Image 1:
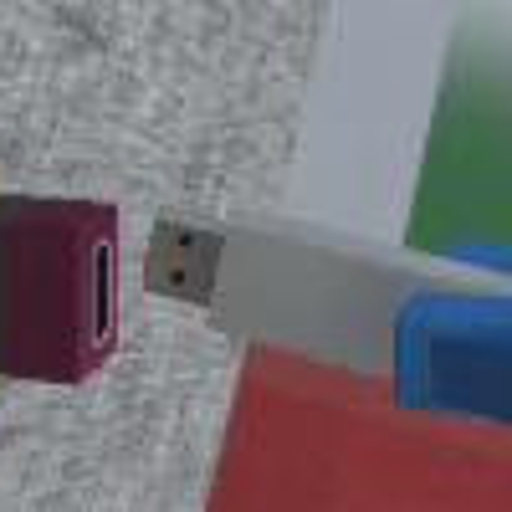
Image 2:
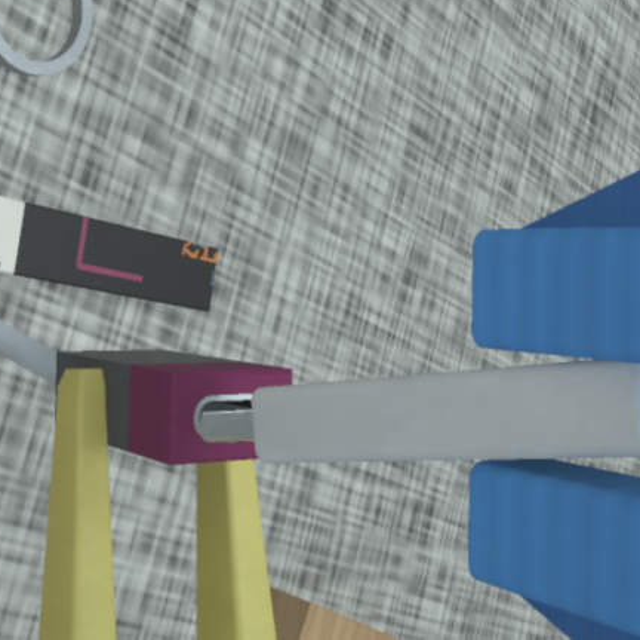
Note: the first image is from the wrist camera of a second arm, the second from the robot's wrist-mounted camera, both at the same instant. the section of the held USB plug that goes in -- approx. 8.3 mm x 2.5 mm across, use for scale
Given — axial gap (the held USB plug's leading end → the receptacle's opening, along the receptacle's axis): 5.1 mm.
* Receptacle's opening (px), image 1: [101, 292]
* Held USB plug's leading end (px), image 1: [150, 246]
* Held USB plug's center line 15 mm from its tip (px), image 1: [304, 287]
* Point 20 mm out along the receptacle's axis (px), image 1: [301, 312]
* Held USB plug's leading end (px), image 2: [227, 427]
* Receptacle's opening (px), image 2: [235, 416]
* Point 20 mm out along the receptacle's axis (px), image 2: [388, 450]
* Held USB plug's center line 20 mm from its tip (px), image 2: [427, 417]
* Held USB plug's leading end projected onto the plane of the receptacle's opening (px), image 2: [194, 419]
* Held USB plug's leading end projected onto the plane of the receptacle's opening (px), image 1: [100, 241]
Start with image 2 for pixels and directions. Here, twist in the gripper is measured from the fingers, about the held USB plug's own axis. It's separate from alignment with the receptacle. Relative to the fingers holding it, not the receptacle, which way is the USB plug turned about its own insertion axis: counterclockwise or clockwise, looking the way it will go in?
Clockwise
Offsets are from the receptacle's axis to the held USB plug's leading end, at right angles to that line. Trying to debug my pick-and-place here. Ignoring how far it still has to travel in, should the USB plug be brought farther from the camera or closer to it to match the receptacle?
Farther
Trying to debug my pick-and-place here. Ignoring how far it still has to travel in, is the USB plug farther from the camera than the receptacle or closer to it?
Closer
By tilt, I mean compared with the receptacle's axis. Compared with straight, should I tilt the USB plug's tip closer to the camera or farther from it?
Farther from the camera.
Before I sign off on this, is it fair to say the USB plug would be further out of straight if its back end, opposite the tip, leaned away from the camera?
Yes
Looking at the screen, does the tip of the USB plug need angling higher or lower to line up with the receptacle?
Higher
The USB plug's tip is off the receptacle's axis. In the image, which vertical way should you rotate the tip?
Up
